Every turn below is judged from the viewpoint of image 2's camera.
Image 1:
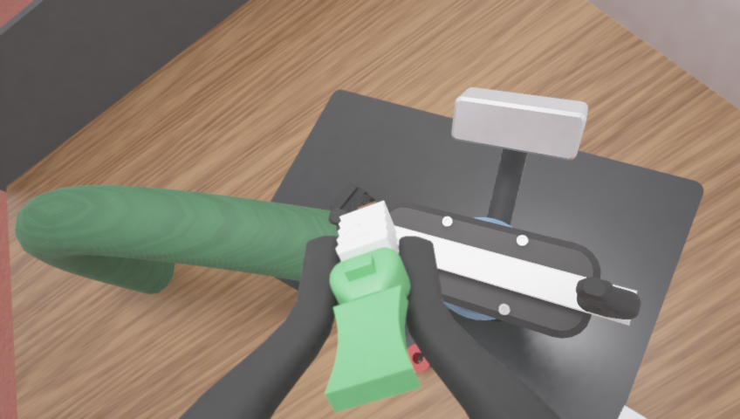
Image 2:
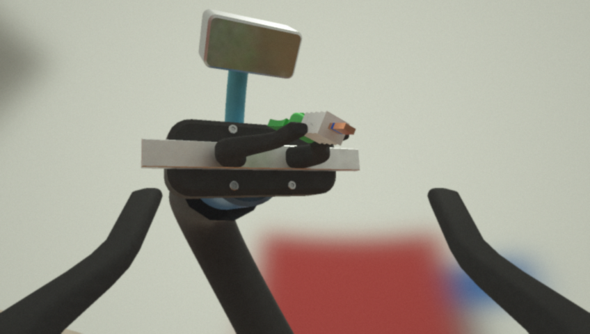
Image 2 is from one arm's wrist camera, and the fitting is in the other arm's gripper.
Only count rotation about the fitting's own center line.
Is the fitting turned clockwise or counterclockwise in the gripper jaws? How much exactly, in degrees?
21° clockwise
